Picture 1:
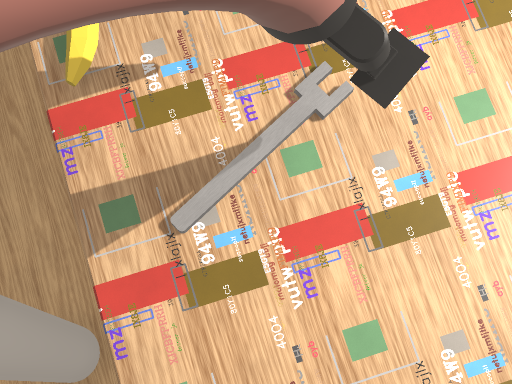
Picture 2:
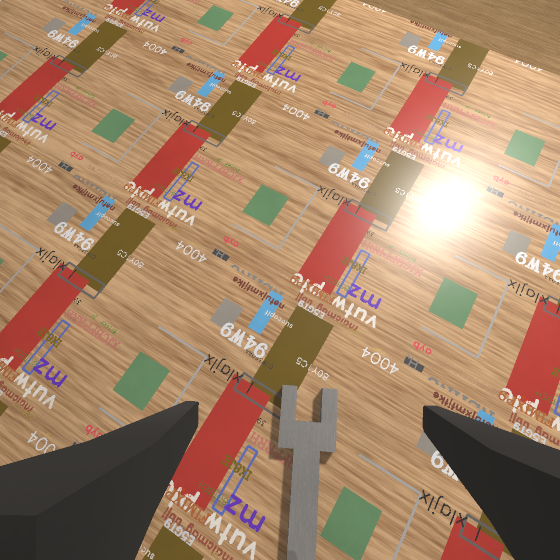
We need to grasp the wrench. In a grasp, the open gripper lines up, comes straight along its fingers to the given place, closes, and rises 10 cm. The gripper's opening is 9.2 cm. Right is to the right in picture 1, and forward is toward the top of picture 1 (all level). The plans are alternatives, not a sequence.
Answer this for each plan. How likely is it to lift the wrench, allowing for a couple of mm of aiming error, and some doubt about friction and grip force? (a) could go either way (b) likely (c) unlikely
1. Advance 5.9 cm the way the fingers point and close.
c
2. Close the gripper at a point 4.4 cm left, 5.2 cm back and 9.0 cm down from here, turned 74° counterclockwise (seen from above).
c
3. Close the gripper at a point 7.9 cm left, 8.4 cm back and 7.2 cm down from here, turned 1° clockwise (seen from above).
c
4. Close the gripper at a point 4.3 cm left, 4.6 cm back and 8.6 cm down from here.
a
